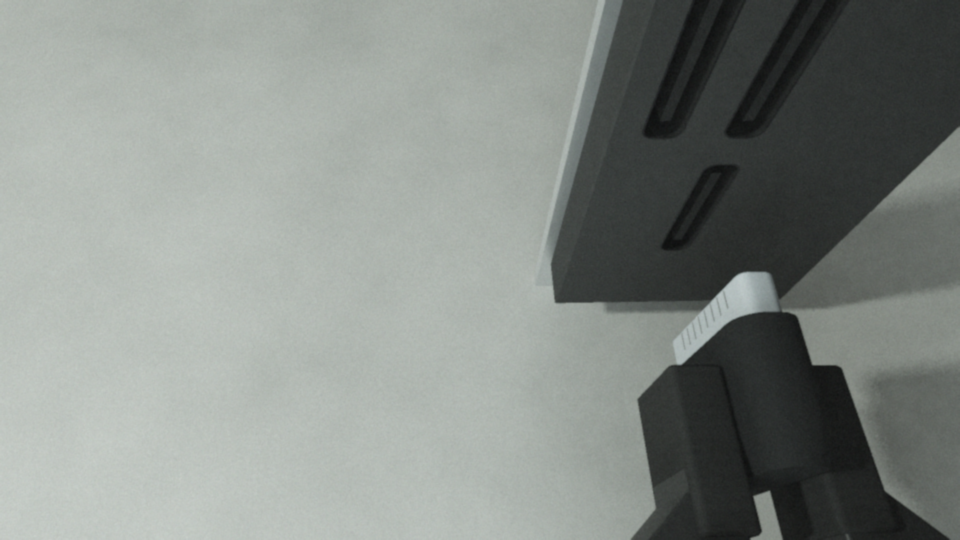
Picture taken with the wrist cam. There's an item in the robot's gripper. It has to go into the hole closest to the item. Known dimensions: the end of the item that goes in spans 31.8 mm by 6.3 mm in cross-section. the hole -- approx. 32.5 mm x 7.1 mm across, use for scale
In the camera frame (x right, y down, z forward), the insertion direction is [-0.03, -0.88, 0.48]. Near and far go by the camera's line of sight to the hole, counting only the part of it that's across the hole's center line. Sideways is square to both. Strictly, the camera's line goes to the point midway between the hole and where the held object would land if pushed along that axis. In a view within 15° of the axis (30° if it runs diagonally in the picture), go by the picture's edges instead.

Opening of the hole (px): [696, 212]
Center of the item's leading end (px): [716, 311]
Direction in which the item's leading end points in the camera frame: [-0.03, -0.88, 0.48]
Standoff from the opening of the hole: 26.4 mm
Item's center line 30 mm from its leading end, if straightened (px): [755, 474]
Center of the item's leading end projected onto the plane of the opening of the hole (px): [689, 197]

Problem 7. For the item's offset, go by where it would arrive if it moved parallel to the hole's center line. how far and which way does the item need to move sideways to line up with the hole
0.7 mm right

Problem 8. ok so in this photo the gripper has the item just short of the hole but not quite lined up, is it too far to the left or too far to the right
too far to the left

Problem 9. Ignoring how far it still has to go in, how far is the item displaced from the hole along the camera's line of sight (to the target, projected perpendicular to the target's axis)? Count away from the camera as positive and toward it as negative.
-6.5 mm

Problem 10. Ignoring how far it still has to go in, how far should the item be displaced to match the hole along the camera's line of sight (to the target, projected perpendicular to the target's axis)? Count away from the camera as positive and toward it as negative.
+6.5 mm

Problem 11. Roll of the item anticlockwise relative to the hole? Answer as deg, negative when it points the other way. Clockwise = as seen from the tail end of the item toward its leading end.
-3.8

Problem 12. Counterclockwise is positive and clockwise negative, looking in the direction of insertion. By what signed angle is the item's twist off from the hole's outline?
-3.8°
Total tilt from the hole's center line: 0.0°
